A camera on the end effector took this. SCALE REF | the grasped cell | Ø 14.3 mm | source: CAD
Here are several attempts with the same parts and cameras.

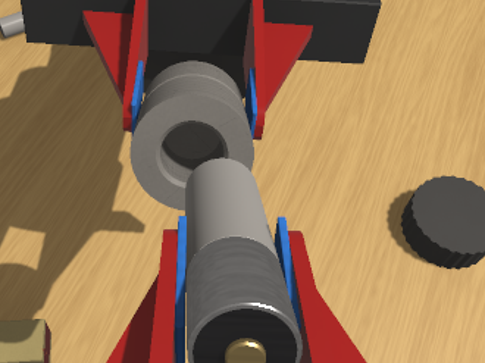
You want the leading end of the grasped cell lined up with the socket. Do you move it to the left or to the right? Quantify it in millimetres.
6 mm left
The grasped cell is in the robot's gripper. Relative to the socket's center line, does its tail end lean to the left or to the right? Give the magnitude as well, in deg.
1° right
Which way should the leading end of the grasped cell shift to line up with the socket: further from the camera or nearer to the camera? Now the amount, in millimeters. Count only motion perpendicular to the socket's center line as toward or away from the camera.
3 mm further
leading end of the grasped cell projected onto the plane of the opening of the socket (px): [216, 141]

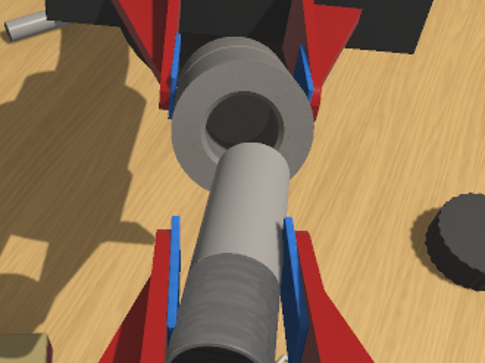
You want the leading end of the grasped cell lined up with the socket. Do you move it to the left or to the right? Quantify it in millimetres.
0 mm
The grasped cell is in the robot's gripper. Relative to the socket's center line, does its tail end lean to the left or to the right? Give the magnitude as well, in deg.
13° left
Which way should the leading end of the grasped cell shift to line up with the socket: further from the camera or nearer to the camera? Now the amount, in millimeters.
4 mm nearer
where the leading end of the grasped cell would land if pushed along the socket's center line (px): [247, 151]

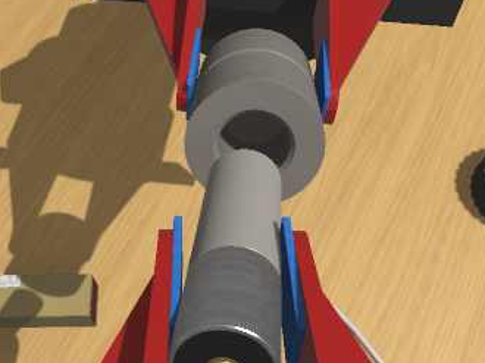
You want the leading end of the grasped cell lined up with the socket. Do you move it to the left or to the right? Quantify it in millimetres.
2 mm right
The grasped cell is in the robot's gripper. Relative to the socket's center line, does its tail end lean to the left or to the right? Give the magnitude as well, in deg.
2° left
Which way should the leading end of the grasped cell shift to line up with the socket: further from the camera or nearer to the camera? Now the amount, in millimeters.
0 mm
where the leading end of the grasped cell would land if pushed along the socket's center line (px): [245, 146]

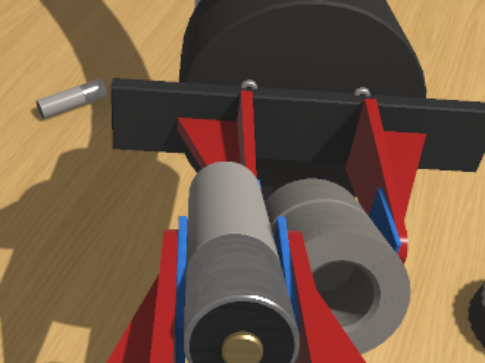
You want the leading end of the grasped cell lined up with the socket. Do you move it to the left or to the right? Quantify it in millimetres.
16 mm right
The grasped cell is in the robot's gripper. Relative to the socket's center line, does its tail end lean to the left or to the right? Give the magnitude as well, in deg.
1° left
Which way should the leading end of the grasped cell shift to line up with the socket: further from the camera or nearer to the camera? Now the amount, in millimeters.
31 mm further
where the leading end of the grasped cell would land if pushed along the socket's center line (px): [224, 191]
